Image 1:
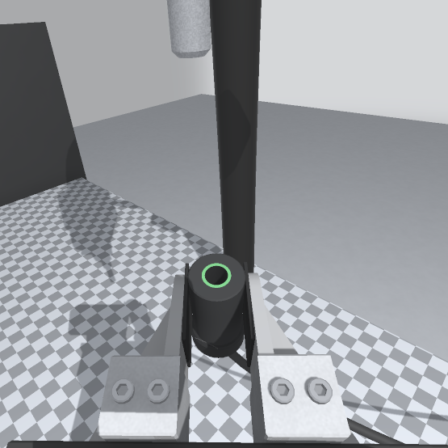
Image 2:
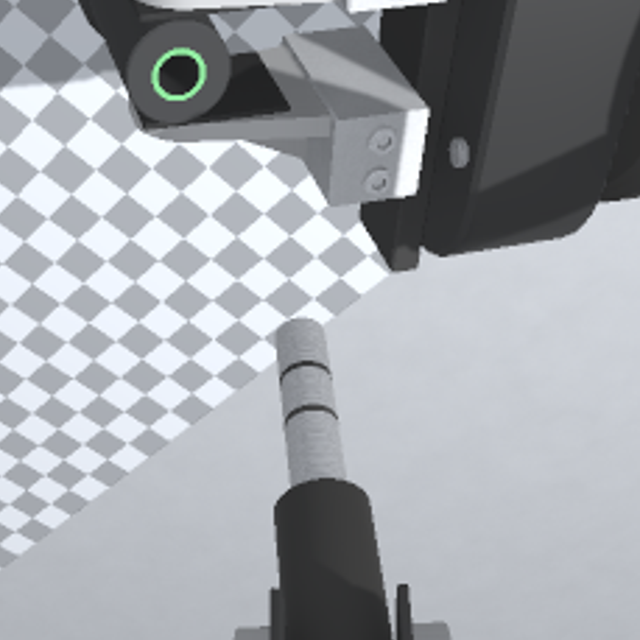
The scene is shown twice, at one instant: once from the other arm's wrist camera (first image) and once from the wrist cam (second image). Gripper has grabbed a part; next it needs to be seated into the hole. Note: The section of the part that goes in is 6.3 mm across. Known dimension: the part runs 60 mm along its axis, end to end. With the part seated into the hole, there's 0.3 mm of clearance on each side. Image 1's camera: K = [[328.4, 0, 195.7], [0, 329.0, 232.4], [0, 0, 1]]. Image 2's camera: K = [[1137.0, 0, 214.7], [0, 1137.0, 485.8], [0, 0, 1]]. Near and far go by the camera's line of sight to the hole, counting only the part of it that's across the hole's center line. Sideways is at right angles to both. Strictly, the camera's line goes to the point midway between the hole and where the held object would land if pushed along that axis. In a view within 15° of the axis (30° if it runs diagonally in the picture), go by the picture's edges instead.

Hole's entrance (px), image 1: [216, 275]
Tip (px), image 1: [191, 56]
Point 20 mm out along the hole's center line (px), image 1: [215, 231]
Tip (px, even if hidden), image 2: [299, 332]
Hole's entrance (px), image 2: [179, 74]
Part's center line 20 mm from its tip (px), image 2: [313, 445]
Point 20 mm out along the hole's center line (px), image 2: [211, 138]
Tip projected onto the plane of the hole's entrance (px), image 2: [180, 92]
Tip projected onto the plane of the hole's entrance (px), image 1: [206, 275]
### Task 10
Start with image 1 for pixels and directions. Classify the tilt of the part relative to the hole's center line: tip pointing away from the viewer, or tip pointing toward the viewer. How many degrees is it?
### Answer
13 degrees toward
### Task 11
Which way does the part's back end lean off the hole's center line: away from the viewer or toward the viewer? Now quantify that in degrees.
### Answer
13 degrees away
